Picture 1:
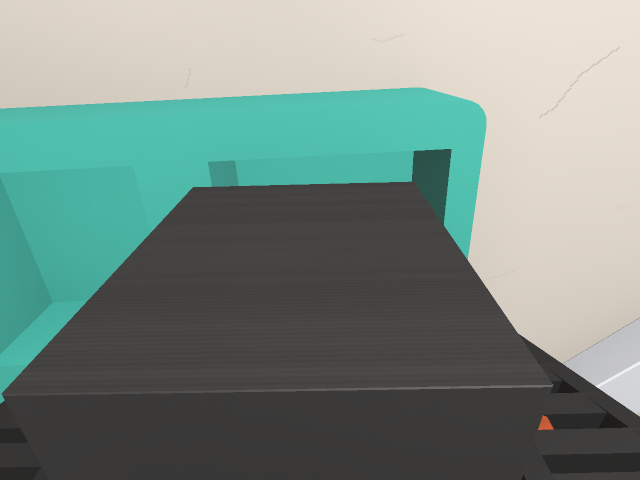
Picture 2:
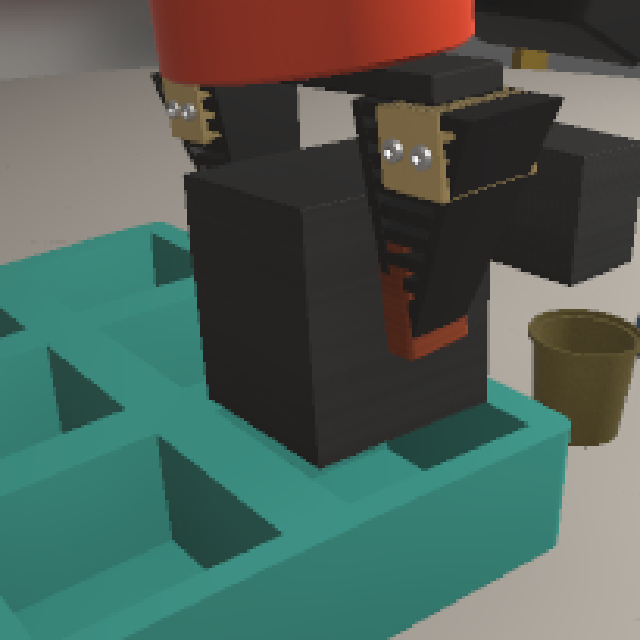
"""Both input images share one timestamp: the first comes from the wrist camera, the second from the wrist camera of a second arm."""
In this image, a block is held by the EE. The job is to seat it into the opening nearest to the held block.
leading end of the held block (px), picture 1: x=307, y=278
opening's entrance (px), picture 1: x=333, y=262
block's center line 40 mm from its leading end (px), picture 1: x=299, y=409
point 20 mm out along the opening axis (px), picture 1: x=340, y=307
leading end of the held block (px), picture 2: x=344, y=398
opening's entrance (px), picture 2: x=370, y=416
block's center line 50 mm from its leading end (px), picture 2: x=335, y=204
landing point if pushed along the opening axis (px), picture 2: x=344, y=409
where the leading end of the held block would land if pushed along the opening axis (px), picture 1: x=307, y=272

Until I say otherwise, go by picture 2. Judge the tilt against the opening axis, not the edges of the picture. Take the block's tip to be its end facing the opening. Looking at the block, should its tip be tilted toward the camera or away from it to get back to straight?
away

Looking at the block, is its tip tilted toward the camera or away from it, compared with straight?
toward

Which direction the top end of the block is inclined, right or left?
It is inclined to the left.

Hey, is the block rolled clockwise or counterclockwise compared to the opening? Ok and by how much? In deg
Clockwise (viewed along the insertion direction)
clockwise, 1 deg

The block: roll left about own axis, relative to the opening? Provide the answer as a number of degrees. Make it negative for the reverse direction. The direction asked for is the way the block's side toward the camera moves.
+1

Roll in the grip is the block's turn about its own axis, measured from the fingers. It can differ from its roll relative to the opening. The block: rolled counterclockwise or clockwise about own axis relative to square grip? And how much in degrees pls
clockwise, 1 deg

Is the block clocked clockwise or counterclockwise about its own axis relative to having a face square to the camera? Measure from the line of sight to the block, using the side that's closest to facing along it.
counterclockwise

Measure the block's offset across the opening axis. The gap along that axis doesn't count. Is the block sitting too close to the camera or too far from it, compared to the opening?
Too far

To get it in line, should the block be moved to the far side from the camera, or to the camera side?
To the camera side, 4 mm.

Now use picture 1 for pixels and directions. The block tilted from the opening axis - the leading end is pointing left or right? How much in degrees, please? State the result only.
right, 3 deg

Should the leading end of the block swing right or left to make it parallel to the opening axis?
left

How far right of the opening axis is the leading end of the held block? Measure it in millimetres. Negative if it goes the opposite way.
-7

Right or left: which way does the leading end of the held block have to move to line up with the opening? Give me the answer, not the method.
right
